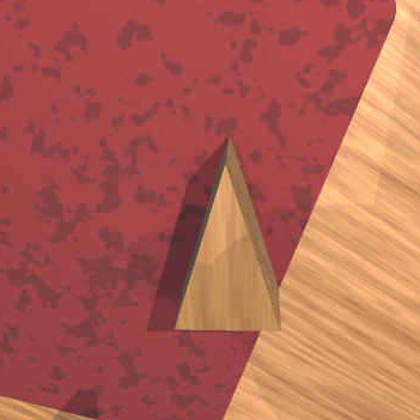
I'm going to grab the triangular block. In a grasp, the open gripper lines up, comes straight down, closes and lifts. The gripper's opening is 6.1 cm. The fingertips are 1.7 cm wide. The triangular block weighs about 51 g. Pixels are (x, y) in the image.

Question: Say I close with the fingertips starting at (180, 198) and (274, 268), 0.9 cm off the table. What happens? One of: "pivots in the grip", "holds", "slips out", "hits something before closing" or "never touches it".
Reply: hits something before closing
